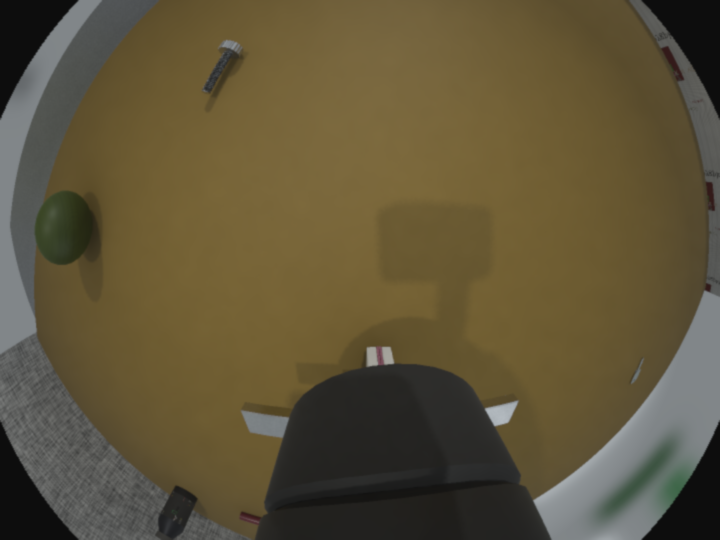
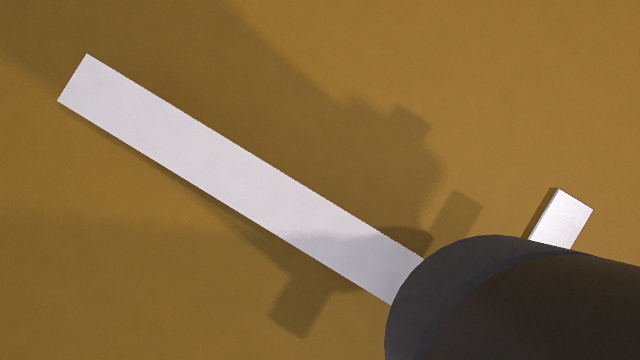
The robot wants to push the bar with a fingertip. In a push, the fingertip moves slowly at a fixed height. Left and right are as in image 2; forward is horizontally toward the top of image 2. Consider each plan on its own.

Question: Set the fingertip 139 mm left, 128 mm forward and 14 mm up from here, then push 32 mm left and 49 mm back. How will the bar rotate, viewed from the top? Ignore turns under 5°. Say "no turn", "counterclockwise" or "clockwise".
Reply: counterclockwise

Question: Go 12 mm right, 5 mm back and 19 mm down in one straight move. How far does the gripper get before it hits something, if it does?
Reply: About 6 mm

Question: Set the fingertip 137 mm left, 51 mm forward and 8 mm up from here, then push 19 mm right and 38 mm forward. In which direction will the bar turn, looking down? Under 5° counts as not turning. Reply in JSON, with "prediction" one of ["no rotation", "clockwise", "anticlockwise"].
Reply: {"prediction": "clockwise"}

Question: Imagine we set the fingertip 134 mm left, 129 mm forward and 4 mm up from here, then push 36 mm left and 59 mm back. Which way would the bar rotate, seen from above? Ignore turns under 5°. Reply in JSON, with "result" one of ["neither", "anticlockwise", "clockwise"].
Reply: {"result": "anticlockwise"}

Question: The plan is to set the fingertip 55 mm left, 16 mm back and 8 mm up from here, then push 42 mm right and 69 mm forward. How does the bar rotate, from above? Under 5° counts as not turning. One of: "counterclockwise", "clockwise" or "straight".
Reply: counterclockwise
